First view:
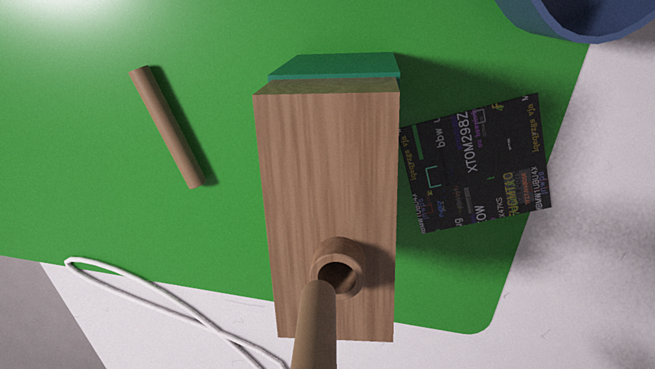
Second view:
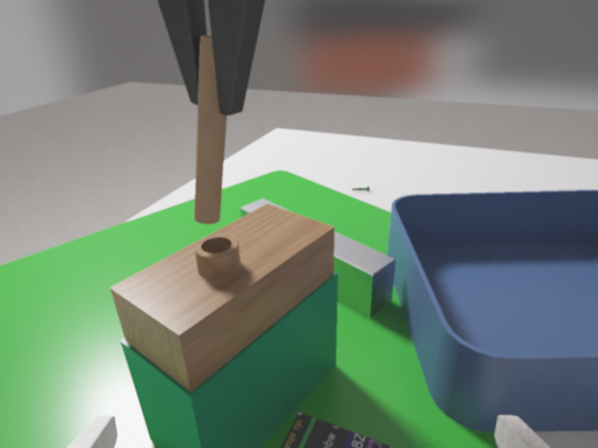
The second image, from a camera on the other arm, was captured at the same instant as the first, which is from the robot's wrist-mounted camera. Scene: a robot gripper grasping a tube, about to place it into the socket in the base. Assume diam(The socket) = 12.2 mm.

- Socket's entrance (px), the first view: (336, 278)
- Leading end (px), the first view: (318, 295)
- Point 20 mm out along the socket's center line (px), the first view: (330, 321)
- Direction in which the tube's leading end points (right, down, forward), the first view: [0.01, -0.25, 0.97]
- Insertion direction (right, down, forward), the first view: [0.10, -0.39, 0.92]
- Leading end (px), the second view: (207, 218)
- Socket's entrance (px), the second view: (216, 244)
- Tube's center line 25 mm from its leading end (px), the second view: (210, 157)
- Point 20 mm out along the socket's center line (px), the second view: (210, 199)
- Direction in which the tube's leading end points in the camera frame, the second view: [-0.13, 0.90, 0.42]
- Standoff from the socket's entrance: 10.0 mm
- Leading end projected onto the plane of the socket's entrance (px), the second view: (210, 240)
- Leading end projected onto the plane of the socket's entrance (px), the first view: (322, 275)
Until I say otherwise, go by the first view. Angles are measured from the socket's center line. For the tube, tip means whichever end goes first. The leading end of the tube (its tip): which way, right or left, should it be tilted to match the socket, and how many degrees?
Right, 3.7°
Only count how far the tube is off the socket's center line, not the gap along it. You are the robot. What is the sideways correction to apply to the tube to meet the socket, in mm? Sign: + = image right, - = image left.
+4.6 mm
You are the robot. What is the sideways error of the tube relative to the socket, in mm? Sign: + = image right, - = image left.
-4.6 mm
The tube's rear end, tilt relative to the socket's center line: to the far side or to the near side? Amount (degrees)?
9.2° to the near side
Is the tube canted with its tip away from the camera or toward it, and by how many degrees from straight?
Tip away from the camera, 9.2°
